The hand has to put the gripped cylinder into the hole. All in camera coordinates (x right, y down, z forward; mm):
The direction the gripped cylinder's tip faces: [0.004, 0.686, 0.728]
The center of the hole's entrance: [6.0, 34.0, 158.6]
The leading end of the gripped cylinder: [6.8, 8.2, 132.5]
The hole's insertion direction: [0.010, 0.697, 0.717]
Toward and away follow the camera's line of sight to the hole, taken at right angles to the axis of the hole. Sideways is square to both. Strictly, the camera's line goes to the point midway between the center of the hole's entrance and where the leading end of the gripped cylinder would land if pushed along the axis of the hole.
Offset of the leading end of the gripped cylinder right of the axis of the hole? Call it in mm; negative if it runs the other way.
+1.2

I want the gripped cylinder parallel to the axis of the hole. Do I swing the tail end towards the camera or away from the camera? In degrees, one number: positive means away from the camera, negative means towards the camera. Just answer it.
+0.9

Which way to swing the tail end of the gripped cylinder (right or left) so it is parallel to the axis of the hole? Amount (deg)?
0.4° left

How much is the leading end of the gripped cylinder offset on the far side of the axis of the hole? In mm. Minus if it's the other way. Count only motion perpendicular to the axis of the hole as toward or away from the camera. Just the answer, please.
+0.3
